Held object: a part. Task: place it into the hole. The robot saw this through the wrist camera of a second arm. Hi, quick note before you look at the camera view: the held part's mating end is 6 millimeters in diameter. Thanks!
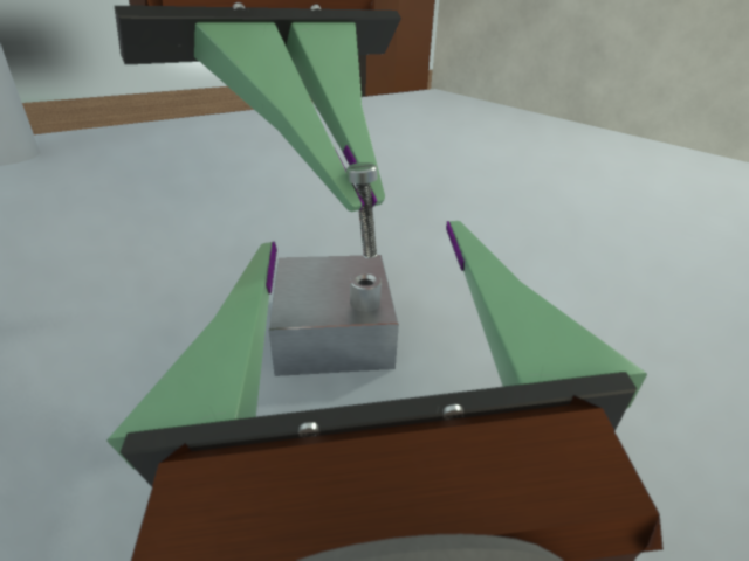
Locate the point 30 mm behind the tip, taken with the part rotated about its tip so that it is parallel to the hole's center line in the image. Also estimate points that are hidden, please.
[372, 186]
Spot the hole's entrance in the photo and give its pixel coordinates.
[365, 280]
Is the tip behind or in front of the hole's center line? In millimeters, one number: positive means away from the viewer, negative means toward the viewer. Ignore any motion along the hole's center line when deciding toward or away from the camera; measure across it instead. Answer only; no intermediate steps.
-2.5
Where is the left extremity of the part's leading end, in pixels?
[363, 255]
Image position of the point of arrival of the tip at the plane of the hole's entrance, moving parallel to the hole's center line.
[369, 283]
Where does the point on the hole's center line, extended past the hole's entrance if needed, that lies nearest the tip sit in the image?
[366, 252]
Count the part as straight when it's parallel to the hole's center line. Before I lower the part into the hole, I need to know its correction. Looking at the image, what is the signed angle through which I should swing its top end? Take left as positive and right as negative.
-7°
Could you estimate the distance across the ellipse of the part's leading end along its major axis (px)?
14 px
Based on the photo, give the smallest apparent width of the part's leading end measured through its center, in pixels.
7 px
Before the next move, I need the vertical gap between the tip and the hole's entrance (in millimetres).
13.8 mm
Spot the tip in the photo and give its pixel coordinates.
[370, 255]
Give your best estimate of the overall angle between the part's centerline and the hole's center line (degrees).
7°
